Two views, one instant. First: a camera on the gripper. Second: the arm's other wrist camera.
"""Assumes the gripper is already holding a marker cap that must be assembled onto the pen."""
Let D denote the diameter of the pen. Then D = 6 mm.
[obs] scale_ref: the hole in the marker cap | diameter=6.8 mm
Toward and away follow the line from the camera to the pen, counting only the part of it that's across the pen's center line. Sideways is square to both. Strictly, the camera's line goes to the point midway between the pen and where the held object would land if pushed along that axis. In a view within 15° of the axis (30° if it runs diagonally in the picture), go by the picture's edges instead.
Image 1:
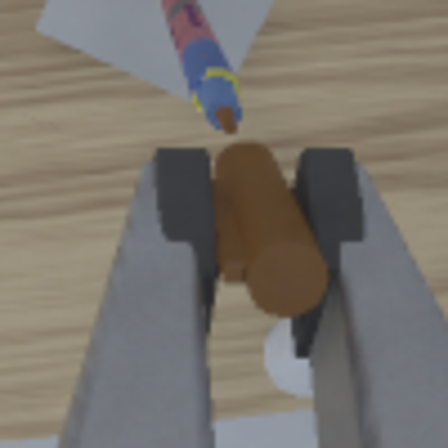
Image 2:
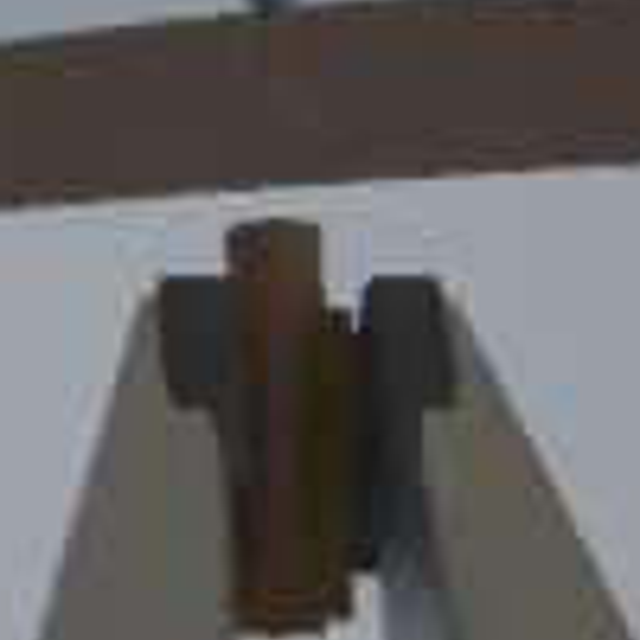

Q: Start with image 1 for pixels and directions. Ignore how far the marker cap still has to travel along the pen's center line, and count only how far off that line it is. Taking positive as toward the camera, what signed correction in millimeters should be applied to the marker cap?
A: +2 mm
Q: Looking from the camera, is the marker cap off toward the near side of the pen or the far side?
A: Far side
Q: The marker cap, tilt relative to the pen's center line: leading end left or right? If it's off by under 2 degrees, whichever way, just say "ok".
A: ok
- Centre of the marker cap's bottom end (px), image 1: (245,170)
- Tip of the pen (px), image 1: (230,129)
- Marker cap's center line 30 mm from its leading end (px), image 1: (279,257)
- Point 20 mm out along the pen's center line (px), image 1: (248,173)
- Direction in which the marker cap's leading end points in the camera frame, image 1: [0.00, -0.36, 0.93]
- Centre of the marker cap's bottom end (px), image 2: (274,227)
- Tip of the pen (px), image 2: (273,82)
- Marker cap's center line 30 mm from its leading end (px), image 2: (277,565)
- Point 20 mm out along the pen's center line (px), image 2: (278,298)
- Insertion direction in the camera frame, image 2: [0.00, -1.00, 0.09]
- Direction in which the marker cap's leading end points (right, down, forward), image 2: [0.00, -1.00, 0.09]
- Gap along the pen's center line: 14 mm
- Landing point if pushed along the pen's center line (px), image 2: (270,77)
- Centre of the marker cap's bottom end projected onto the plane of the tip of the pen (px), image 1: (233,140)
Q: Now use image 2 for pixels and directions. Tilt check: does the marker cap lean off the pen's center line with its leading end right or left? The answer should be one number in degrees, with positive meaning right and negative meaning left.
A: 0
